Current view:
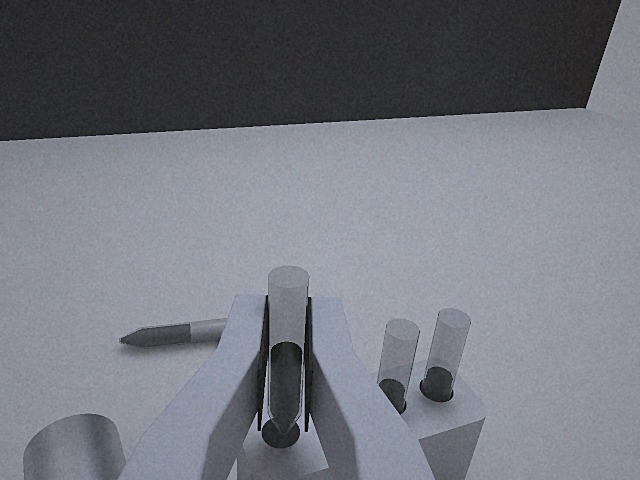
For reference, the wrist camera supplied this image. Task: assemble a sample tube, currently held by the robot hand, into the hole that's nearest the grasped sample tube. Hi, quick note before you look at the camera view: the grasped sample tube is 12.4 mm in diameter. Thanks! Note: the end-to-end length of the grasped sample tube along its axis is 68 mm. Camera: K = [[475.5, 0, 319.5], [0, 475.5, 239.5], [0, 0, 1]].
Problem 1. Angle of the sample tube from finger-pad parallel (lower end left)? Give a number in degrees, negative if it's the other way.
-1

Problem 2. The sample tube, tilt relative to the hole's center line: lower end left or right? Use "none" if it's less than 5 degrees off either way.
none

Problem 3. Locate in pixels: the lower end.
(284, 431)

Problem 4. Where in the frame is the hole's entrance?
(280, 431)

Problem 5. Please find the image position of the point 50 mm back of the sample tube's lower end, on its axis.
(287, 324)

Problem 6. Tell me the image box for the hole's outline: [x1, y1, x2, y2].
[261, 416, 300, 448]

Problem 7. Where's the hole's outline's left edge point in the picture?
(261, 431)

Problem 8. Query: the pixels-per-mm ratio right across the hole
2.7

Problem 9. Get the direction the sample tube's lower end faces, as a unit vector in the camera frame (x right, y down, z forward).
[-0.06, 0.88, 0.48]

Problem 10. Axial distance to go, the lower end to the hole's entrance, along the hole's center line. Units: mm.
0.2 mm

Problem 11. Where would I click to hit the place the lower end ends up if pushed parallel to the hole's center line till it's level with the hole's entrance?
(284, 431)
